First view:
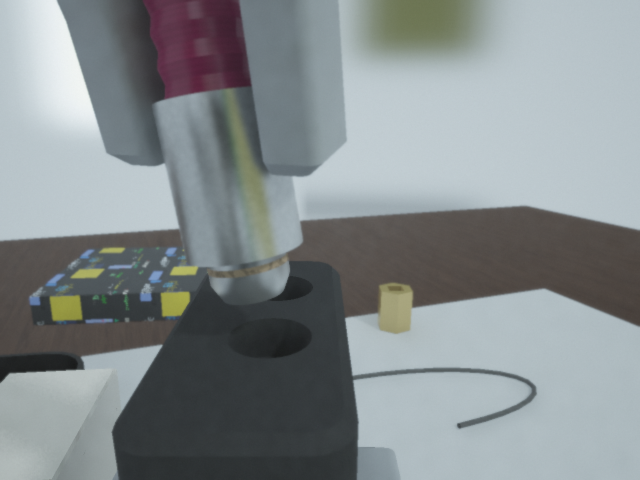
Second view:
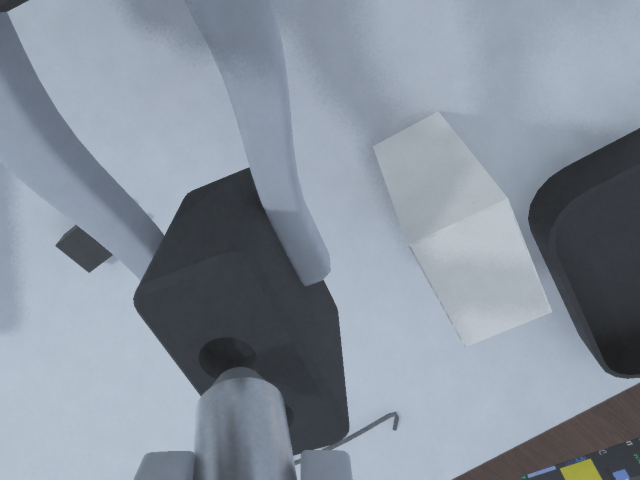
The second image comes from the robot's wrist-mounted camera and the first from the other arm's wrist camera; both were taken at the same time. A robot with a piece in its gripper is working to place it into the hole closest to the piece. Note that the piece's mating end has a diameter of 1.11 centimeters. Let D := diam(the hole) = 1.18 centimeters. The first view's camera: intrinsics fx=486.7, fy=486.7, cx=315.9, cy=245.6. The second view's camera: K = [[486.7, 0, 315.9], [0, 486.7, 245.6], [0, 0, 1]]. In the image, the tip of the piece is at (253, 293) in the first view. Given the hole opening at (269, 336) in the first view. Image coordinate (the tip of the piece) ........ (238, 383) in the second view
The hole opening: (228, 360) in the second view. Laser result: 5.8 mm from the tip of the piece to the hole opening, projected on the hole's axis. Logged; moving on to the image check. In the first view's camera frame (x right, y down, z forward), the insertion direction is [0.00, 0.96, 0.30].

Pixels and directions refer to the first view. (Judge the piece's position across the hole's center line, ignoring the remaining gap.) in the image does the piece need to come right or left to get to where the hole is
right
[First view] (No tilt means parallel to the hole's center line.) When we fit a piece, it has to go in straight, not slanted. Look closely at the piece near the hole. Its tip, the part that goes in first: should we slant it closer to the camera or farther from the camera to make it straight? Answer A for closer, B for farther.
B
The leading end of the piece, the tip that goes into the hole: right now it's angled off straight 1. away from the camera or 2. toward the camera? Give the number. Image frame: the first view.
2
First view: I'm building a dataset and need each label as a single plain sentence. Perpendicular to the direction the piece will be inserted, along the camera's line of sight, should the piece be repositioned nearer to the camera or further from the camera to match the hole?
It should be repositioned nearer to the camera.
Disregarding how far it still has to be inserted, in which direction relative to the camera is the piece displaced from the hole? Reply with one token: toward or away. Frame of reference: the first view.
away
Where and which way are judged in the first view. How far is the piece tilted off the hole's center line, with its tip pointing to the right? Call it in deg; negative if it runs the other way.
+8
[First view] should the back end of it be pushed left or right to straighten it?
right
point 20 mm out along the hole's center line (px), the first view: (265, 195)
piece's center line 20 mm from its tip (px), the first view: (226, 148)
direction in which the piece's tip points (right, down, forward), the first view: [0.15, 0.96, 0.23]
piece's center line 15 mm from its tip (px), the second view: (243, 450)
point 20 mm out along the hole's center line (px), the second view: (211, 445)
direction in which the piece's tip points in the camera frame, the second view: [-0.19, -0.49, 0.85]
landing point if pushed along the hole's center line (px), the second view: (241, 362)
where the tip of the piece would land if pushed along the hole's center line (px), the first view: (255, 331)
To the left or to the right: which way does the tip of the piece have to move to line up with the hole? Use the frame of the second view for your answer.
left
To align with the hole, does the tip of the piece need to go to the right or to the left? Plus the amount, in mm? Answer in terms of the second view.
left, 3 mm
